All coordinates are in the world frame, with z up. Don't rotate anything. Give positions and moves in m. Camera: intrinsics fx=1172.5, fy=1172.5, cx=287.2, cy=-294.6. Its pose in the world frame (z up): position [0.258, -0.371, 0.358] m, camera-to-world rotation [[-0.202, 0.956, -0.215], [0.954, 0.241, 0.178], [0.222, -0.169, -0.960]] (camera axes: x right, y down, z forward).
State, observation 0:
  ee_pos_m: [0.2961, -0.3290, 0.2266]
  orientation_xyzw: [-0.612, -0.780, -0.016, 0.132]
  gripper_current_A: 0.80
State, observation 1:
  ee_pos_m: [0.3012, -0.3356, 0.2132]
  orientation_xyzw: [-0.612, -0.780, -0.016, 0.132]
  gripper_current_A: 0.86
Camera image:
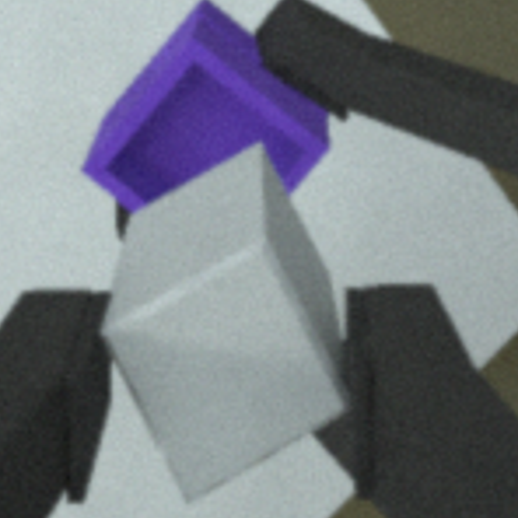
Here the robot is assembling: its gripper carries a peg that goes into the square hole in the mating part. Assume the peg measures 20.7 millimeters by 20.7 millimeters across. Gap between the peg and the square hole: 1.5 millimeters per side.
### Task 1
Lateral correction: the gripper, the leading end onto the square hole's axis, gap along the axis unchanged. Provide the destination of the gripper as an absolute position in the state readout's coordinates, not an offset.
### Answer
[0.3027, -0.3412, 0.2117]

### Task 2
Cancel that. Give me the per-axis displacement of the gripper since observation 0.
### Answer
[0.0051, -0.0066, -0.0134]

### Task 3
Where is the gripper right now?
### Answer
[0.3012, -0.3356, 0.2132]

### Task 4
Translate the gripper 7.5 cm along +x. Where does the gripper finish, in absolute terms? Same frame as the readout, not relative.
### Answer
[0.3762, -0.3356, 0.2132]
